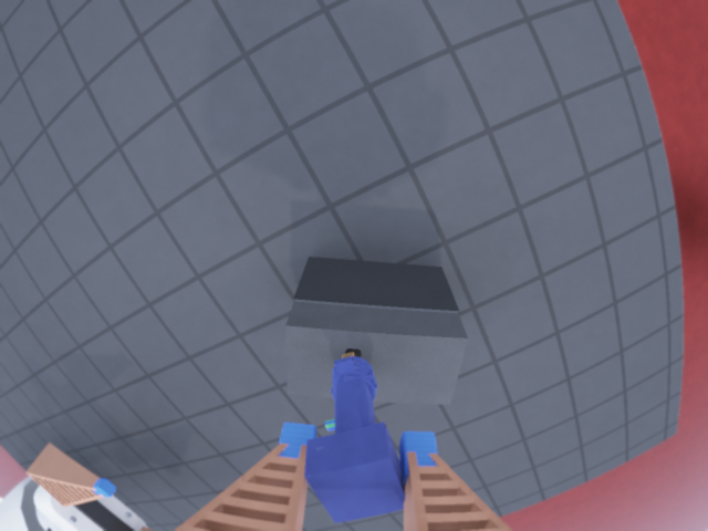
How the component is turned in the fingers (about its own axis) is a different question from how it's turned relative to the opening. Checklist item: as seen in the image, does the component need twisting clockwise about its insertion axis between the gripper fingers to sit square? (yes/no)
Yes
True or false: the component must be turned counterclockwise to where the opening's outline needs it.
False
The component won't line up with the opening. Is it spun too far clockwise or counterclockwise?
It's spun 21° too far counterclockwise.
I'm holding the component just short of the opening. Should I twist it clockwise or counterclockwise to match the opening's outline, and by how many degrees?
Clockwise, 21 degrees.
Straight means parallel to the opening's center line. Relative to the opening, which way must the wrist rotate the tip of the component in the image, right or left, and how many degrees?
Right, 4 degrees
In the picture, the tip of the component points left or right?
left
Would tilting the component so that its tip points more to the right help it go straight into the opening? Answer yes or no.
yes
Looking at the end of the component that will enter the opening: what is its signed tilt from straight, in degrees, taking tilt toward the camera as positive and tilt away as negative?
-3°
